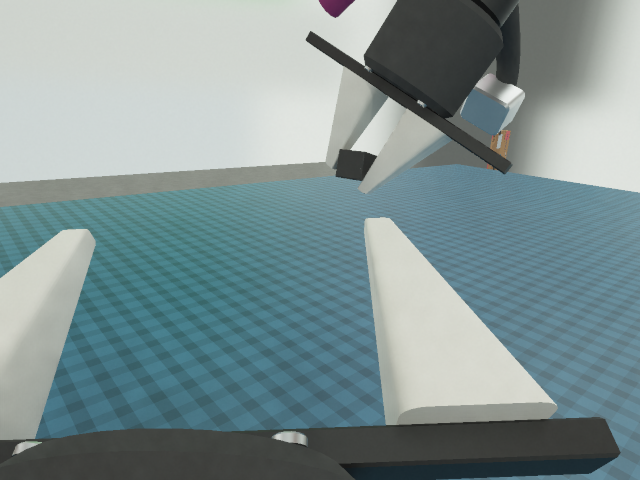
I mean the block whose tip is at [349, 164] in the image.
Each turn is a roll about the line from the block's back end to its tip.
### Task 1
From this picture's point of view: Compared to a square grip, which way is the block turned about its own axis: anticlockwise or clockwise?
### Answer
anticlockwise
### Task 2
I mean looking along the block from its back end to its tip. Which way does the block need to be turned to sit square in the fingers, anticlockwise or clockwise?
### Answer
anticlockwise
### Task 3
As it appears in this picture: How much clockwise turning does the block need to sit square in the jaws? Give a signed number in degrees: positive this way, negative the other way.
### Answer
27.6
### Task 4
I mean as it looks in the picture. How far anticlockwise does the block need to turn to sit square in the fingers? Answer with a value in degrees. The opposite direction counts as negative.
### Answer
-27.6
